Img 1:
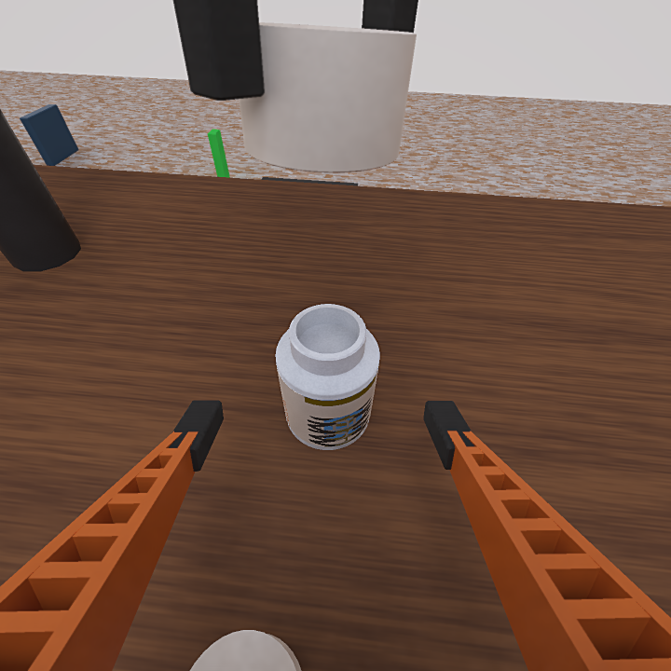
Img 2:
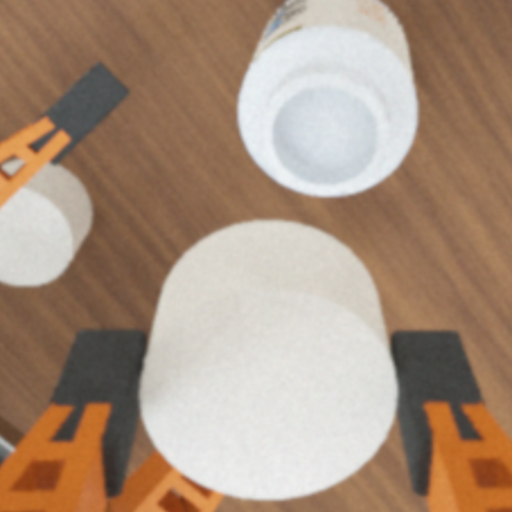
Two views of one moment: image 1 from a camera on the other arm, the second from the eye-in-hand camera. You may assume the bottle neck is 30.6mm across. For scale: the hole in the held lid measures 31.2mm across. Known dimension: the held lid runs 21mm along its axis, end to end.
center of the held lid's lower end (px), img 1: (322, 148)
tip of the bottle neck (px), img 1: (327, 329)
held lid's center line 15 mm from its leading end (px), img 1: (324, 67)
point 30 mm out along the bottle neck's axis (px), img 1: (327, 266)
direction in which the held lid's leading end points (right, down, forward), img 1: [-0.05, 0.74, 0.68]
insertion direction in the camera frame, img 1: [-0.02, 0.66, 0.75]
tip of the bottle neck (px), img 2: (324, 137)
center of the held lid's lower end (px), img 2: (269, 319)
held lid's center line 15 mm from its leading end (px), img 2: (269, 373)
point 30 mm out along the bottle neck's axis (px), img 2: (318, 193)
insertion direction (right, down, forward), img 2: [0.06, -0.43, 0.90]
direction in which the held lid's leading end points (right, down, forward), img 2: [-0.03, -0.39, 0.92]
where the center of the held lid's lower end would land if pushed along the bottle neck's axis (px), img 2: (299, 152)
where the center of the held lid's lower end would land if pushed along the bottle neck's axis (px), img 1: (325, 342)
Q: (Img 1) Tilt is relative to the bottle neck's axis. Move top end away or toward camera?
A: toward
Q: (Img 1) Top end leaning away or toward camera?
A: away
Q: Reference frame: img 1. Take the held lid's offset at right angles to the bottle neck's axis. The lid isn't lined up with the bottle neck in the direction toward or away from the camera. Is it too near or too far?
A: Too near
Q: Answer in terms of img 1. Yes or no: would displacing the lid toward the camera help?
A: No
